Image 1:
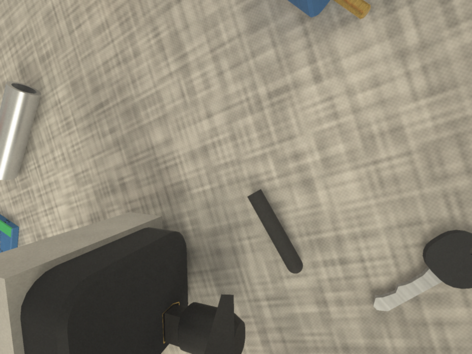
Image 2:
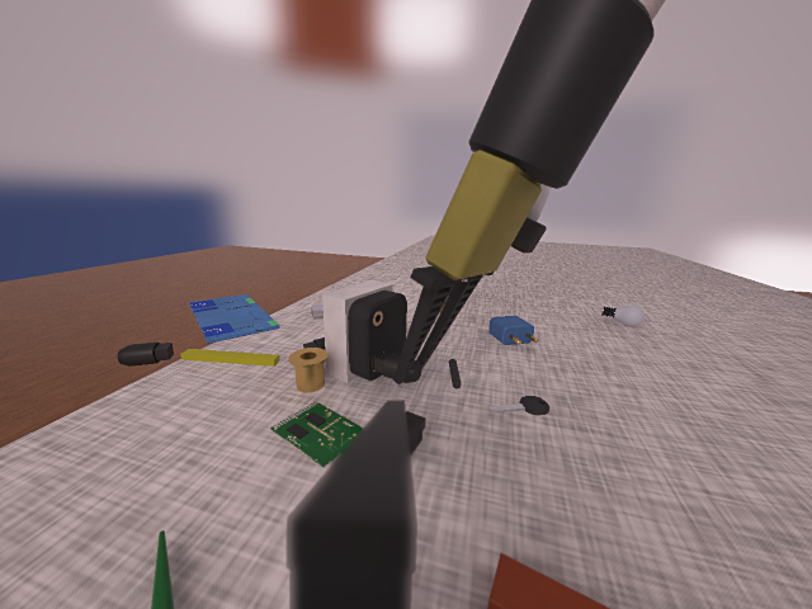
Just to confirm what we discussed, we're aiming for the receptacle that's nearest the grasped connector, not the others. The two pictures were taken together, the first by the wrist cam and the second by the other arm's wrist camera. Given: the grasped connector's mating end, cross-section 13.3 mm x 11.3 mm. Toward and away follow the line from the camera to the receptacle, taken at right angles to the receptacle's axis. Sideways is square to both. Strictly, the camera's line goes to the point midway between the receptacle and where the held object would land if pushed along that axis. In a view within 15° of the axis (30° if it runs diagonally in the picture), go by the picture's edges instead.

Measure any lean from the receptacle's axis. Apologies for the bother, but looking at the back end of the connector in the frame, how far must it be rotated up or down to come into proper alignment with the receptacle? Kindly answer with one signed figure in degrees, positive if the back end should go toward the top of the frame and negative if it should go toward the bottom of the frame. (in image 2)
-4°

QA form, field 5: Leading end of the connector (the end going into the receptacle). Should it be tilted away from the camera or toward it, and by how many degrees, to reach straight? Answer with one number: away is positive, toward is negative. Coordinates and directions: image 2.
2°
